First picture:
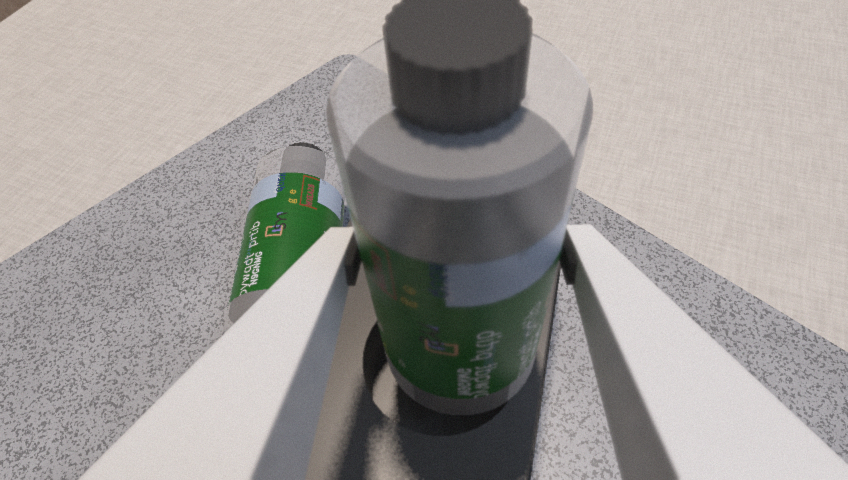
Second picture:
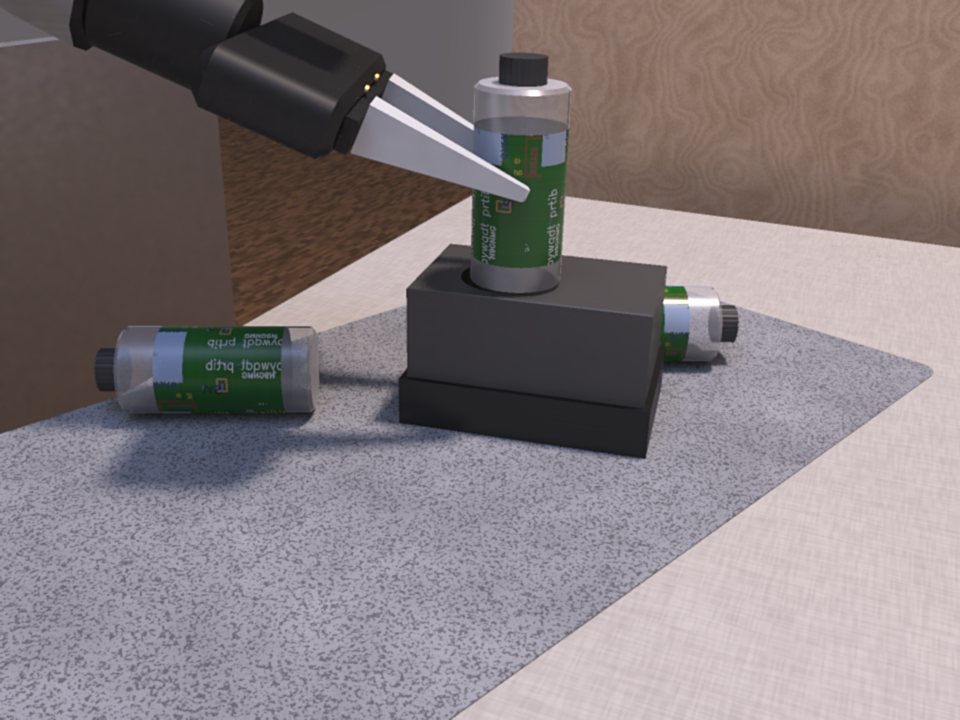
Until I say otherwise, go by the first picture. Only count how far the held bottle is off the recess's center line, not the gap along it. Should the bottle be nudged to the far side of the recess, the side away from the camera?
No
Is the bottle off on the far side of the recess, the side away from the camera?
Yes
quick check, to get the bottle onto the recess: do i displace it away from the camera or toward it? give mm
toward the camera, 3.5 mm
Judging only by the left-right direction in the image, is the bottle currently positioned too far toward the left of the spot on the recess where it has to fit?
No
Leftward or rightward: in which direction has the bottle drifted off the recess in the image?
Rightward
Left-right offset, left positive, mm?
-5.8 mm
